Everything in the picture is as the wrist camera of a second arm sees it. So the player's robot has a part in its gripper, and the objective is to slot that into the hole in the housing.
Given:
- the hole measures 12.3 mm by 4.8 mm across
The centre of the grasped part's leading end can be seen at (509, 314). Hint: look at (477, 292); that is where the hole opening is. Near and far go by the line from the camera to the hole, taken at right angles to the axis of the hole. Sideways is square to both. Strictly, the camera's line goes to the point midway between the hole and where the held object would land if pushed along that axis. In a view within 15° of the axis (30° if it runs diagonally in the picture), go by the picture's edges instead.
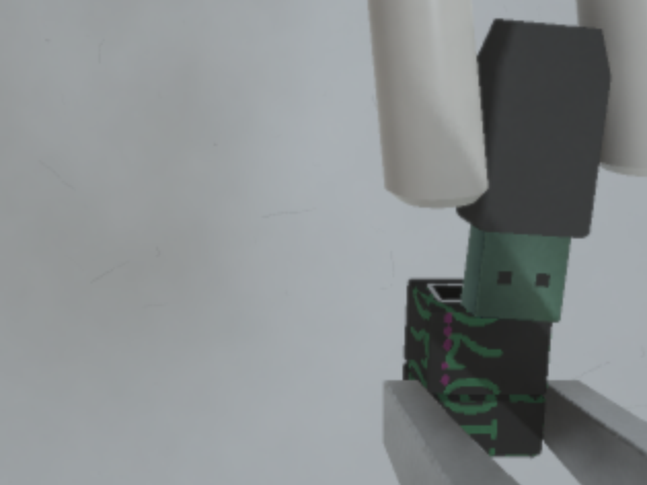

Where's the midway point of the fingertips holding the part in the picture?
(541, 182)

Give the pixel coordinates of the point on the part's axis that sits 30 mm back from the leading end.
(538, 94)

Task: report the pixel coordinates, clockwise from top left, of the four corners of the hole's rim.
(430, 285), (512, 285), (526, 300), (441, 300)

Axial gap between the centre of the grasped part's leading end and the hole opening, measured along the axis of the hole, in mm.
2.4 mm

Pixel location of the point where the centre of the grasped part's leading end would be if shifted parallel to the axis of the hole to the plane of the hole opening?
(508, 330)

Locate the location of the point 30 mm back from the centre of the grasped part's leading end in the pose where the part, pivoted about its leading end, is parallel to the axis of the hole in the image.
(525, 97)

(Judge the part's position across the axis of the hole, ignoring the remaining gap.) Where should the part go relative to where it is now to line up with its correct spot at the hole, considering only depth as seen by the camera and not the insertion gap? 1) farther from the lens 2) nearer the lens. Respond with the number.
1

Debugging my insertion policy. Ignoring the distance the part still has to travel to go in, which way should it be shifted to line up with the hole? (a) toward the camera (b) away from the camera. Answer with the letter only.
b

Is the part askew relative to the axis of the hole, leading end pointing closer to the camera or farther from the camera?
Closer

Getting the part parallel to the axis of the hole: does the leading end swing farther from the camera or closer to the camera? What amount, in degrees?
Farther, 7.1°

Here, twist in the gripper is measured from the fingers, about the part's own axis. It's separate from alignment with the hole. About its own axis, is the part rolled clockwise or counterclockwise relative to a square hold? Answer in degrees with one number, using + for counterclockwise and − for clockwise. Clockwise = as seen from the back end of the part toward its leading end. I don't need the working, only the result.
-3.5

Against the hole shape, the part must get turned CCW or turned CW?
CW

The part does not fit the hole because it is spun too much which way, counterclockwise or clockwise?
counterclockwise

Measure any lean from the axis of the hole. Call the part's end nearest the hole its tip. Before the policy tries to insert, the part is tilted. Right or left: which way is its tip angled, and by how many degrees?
Left, 3.0 degrees

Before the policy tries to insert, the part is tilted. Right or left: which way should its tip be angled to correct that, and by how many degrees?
Right, 3.0 degrees

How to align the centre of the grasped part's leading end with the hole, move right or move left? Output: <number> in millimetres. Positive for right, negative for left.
-4.3
